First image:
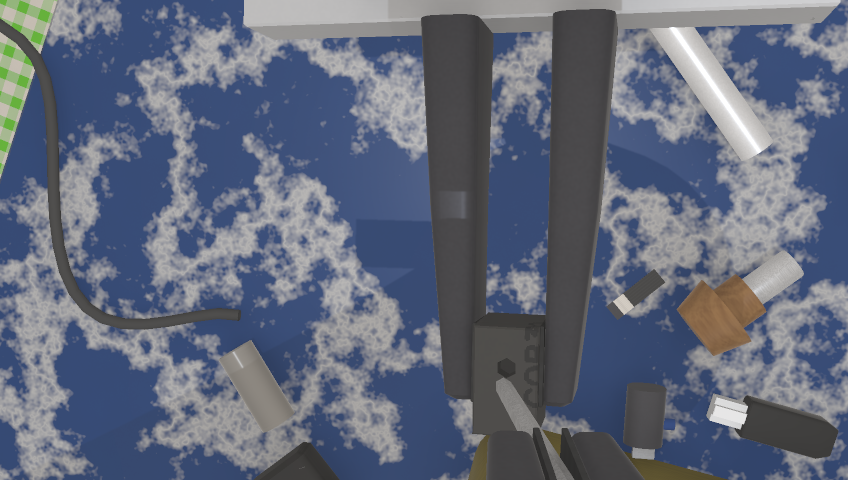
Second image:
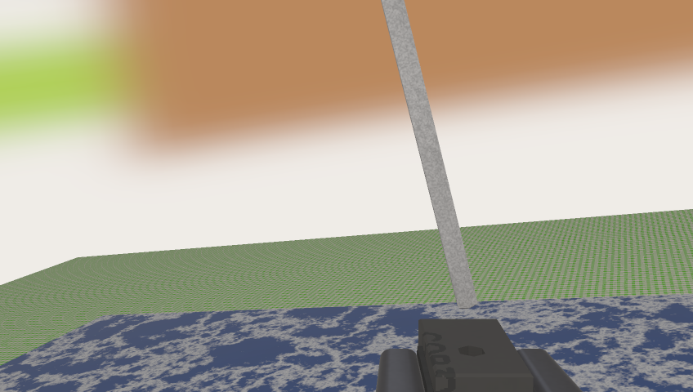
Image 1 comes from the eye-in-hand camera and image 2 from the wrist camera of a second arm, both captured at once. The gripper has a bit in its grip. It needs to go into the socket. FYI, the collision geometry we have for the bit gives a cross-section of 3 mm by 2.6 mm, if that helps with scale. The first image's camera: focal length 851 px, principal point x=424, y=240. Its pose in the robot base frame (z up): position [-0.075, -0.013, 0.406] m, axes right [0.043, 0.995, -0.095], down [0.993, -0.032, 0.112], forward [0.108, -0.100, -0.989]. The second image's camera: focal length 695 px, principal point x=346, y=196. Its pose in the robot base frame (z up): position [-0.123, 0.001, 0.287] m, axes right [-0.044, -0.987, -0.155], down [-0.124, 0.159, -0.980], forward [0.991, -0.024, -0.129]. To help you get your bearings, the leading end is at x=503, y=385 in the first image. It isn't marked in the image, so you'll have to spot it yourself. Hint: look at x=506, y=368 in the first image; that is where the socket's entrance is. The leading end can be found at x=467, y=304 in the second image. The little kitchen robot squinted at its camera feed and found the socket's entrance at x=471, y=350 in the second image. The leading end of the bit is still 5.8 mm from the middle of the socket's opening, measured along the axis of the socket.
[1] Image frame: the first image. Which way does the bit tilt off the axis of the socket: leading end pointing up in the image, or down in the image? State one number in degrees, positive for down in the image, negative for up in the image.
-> 4
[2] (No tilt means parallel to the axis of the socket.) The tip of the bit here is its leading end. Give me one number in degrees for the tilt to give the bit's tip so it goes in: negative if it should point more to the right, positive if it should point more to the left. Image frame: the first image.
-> -15°
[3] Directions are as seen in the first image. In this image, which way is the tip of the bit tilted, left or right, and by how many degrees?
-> Left, 15 degrees
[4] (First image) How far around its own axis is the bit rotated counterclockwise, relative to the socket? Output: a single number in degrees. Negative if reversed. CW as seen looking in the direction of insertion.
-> 0
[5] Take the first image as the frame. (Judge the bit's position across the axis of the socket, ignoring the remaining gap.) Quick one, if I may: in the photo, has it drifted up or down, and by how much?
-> Down, 1.9 mm
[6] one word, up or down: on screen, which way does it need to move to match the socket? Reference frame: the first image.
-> up
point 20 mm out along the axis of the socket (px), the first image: x=487, y=395
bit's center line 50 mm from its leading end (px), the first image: x=548, y=463
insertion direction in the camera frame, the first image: [0.25, -0.07, 0.97]
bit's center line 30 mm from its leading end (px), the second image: x=414, y=88
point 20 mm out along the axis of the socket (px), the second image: x=475, y=203
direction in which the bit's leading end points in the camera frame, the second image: [0.26, 0.94, 0.22]
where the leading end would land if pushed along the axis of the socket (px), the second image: x=466, y=345
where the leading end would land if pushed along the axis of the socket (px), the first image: x=508, y=378
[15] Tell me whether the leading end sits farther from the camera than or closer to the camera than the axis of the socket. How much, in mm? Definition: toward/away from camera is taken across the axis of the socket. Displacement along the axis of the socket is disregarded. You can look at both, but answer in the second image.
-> farther, 1.8 mm
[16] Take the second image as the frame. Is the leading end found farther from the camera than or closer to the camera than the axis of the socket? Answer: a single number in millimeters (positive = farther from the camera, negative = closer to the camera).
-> 1.8
